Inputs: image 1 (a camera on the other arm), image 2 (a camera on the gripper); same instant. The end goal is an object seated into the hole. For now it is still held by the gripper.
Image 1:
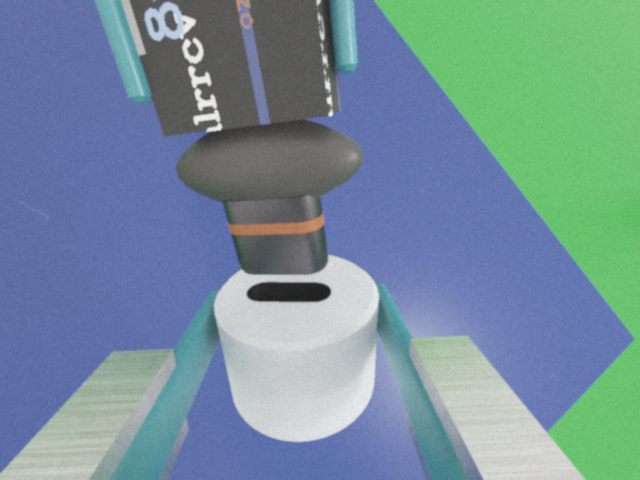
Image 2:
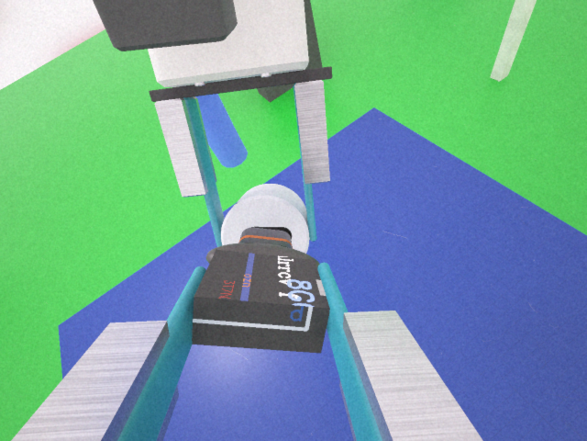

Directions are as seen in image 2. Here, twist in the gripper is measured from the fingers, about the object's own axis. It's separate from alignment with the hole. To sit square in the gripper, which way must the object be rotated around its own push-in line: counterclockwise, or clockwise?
It must be rotated counterclockwise, by 8.4 degrees.
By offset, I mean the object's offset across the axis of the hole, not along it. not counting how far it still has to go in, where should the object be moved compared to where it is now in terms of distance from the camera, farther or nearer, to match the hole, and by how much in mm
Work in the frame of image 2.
farther, 3.2 mm
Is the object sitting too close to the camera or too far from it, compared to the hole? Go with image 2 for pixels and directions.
Too close
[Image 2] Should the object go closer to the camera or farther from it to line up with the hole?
Farther
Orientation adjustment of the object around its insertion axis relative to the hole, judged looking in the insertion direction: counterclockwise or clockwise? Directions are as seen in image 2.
counterclockwise
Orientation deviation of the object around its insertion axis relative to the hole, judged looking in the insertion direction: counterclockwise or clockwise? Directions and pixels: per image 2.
clockwise
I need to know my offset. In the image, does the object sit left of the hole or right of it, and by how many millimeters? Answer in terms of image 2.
Left of it, 1.0 mm
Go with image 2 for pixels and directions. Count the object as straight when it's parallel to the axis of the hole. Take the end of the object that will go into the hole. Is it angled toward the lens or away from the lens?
Away from the lens
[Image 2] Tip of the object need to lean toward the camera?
Yes
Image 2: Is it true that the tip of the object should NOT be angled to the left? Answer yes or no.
yes
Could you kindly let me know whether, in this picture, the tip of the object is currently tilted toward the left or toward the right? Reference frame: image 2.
The tip is tilted toward the left.
